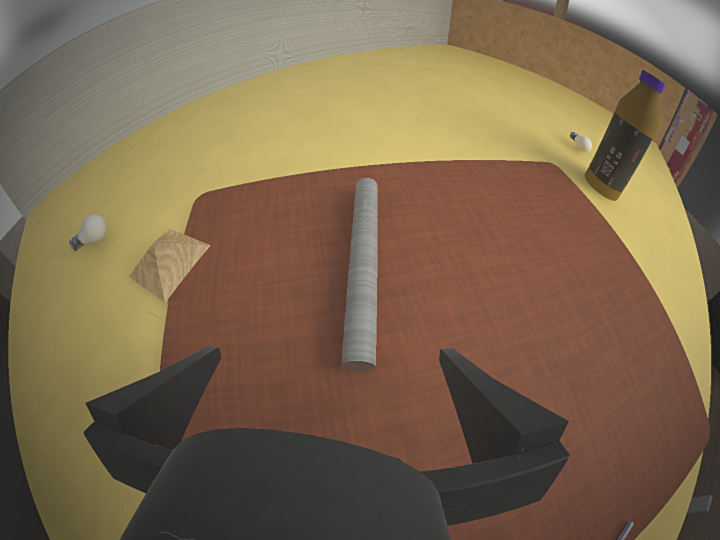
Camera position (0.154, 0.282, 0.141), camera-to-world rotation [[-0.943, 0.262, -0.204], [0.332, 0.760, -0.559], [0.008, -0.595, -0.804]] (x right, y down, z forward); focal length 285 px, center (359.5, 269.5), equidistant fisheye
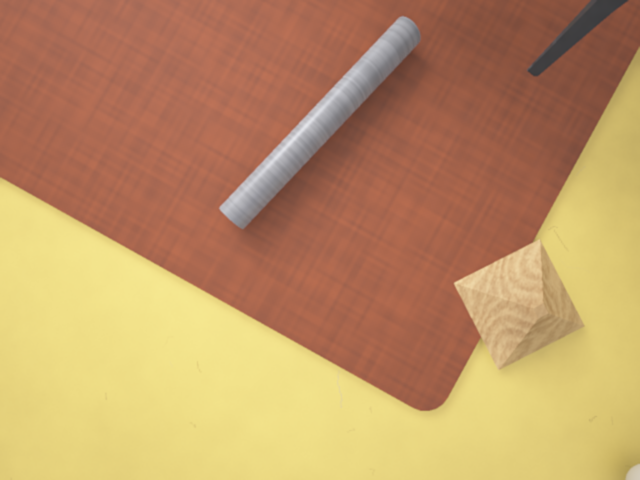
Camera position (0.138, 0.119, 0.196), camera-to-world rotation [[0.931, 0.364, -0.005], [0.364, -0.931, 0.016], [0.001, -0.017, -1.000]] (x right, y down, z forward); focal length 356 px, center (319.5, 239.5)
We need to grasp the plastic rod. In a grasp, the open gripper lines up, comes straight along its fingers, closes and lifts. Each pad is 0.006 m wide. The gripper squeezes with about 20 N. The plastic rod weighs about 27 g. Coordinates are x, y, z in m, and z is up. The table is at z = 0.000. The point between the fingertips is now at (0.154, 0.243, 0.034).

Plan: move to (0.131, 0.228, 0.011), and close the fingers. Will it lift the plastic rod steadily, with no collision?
Yes

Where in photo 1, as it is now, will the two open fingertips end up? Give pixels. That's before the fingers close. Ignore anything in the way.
(275, 330) and (453, 328)

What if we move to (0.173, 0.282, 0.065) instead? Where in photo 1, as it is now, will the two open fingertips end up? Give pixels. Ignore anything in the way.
(145, 443) and (467, 466)

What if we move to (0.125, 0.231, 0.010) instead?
(289, 334) and (465, 330)

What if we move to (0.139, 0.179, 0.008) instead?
(252, 266) and (401, 264)

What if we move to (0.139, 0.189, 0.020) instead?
(247, 267) and (411, 265)
